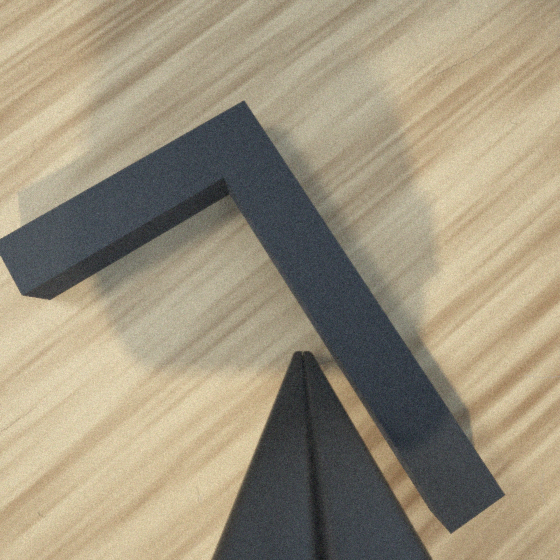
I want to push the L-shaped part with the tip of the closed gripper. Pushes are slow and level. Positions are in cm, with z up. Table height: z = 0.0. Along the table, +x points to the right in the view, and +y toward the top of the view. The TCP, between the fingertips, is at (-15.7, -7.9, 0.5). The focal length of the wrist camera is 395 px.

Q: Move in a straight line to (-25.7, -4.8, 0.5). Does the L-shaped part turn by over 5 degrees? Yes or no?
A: Yes
